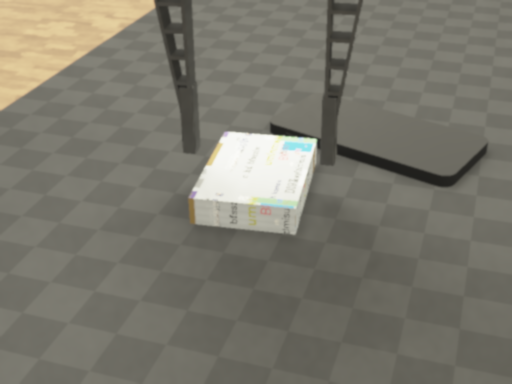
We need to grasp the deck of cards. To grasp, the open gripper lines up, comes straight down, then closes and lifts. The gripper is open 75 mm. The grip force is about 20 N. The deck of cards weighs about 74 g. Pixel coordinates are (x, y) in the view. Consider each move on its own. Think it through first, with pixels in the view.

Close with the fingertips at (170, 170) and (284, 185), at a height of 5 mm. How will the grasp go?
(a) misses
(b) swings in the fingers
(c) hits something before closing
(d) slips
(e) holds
Way in: a finger hits the deck of cards at (283, 171).
Answer: c

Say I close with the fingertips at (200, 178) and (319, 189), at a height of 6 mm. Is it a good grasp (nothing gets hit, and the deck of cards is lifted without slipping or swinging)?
Way in: clear.
The fingers overlap it by 12 mm from their tips.
Width at the pads: 61 mm
Once gripped, the pads press on it head-on.
Weight: about 74 g
Center of mass: (257, 178), 1 mm horizontally from the middle of where it's gripped
The pads can hold that.
Answer: Yes.
